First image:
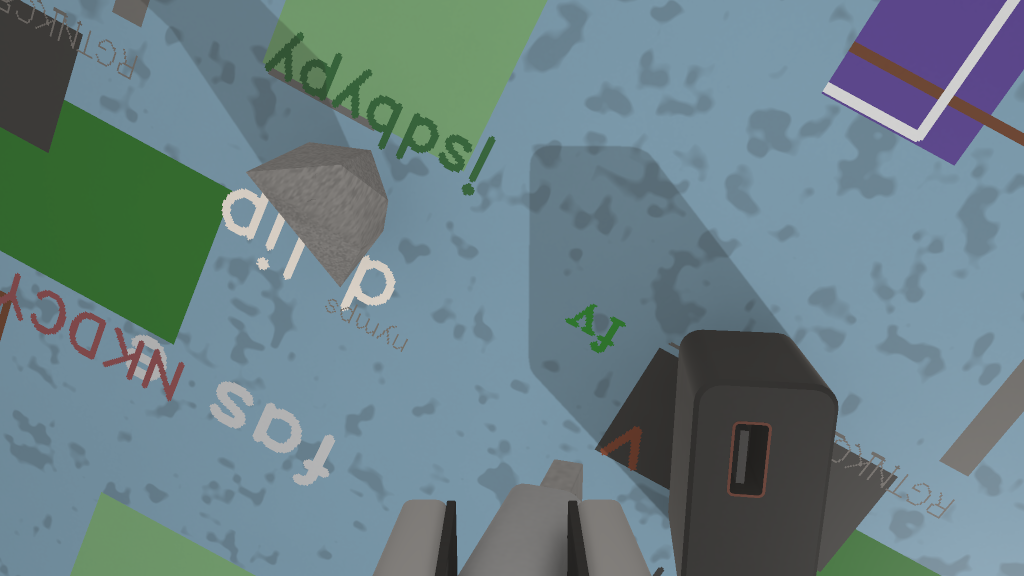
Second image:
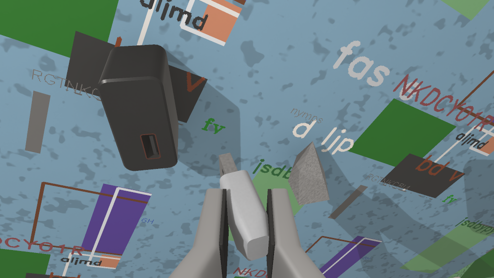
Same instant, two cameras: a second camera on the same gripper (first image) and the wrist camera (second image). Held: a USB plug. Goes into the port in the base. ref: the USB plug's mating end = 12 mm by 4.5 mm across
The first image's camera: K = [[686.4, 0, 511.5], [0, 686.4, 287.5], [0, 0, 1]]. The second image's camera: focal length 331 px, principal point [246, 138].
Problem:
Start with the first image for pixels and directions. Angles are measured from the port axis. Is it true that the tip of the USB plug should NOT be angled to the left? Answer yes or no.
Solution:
no
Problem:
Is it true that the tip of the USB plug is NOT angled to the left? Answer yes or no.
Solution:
yes
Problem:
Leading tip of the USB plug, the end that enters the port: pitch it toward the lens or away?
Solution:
Toward the lens
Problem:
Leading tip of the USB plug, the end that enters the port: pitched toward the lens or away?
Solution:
Away
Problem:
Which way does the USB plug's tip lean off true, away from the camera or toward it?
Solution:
Away
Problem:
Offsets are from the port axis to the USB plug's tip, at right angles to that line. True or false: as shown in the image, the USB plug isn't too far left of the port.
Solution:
False
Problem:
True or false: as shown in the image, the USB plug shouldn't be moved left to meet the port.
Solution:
True
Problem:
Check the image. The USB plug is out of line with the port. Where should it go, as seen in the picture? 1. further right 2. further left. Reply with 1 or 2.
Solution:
1
